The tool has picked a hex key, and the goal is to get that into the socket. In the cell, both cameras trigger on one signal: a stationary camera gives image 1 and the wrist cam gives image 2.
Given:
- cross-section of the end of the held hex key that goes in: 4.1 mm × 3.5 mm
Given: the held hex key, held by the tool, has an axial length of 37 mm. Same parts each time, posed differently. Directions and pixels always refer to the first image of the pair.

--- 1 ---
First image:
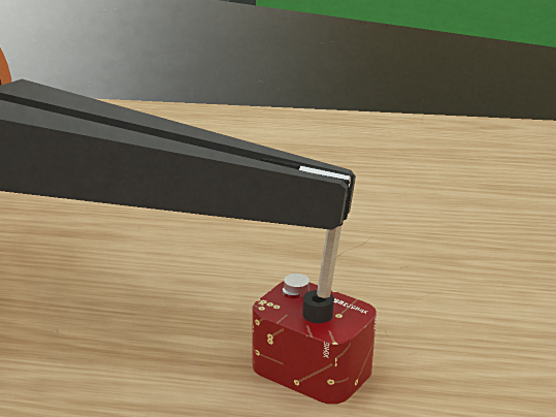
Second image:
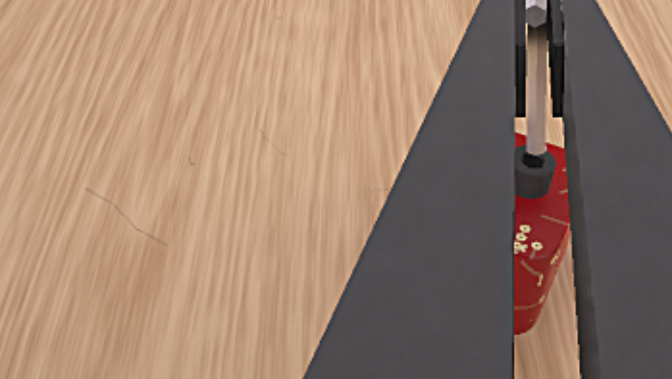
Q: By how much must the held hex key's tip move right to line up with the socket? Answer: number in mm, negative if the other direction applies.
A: -1
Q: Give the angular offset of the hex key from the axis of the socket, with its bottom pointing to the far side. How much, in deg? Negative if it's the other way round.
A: -9.1
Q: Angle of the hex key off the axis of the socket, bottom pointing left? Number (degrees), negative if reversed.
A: 6.1
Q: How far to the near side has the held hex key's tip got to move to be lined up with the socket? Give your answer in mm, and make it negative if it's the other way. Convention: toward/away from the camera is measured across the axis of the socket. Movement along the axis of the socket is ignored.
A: -1
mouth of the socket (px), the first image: (318, 298)
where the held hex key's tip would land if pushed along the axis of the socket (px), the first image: (323, 299)
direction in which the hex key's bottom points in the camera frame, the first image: [-0.09, 0.90, 0.44]

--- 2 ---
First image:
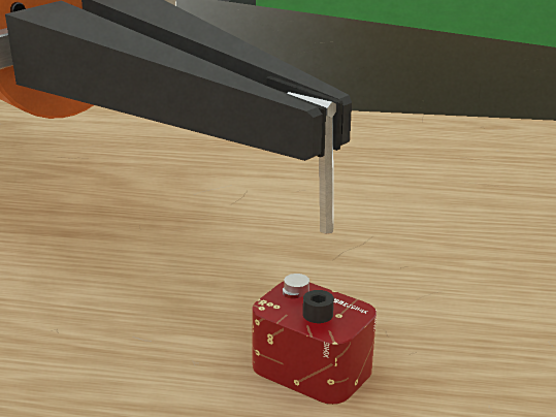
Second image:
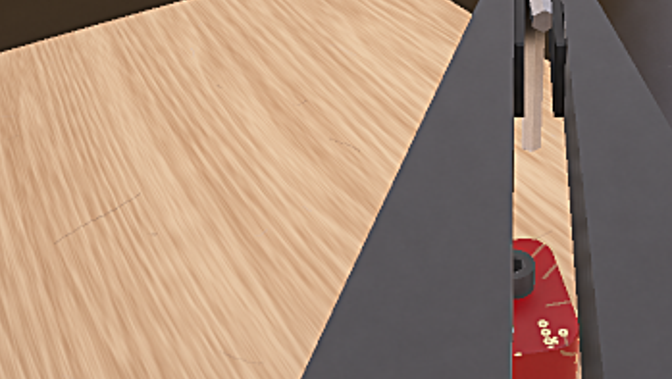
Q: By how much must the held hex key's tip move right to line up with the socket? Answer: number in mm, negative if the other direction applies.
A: -2
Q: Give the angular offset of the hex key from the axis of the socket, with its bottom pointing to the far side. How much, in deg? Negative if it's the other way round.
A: -1.4
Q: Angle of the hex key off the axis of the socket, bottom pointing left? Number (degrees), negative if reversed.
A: -2.9
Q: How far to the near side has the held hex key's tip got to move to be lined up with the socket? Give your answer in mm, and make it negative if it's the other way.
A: -6
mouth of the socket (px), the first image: (318, 298)
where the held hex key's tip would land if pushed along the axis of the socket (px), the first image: (323, 310)
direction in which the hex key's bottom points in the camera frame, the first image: [0.08, 0.84, 0.54]
